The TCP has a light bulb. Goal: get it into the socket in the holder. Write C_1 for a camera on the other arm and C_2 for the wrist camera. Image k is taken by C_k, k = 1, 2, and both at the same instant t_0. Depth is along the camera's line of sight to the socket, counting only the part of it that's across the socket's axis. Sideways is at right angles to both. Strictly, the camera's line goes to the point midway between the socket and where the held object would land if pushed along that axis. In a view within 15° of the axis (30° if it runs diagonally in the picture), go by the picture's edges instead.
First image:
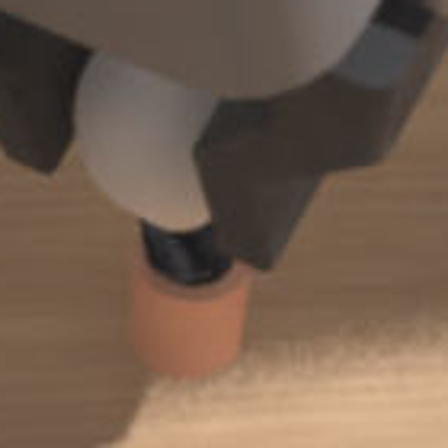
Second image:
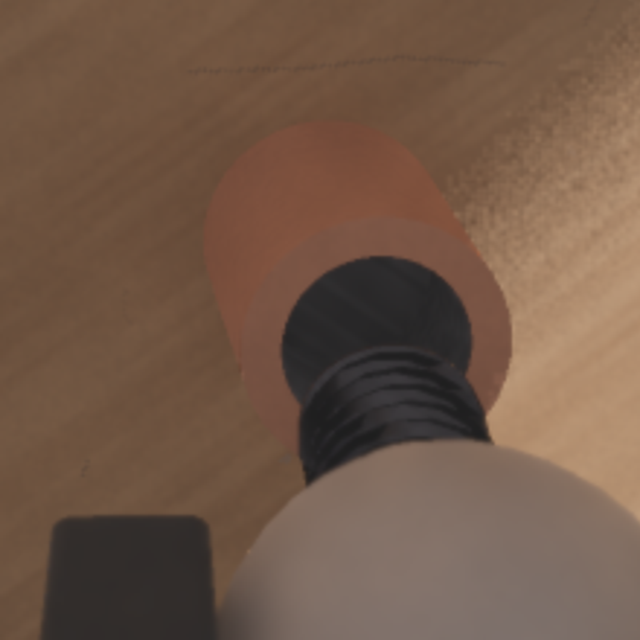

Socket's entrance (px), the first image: [193, 254]
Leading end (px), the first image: [183, 250]
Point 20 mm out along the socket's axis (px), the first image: [202, 158]
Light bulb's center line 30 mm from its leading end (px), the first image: [173, 104]
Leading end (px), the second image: [388, 423]
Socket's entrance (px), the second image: [377, 347]
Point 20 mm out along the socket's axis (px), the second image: [450, 500]
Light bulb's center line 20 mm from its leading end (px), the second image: [440, 621]
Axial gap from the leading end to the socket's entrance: 4 mm
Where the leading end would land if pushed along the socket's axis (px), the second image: [375, 394]
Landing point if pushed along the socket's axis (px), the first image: [181, 268]
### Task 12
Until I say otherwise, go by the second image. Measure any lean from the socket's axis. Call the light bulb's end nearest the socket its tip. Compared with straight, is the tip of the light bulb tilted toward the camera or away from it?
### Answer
The tip is tilted 2.7° toward the camera.
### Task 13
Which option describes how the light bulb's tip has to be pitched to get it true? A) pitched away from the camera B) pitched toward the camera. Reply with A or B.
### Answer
A
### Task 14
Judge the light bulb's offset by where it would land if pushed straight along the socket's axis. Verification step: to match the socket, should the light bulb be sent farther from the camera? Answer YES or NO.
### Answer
NO
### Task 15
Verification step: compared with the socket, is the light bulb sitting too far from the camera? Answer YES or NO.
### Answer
YES
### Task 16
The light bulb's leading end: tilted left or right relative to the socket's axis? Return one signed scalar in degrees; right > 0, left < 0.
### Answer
5.5
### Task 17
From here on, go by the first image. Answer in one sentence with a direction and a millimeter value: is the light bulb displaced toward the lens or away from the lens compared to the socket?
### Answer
It is displaced 3 mm toward the lens.
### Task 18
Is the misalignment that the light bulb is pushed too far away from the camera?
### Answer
No
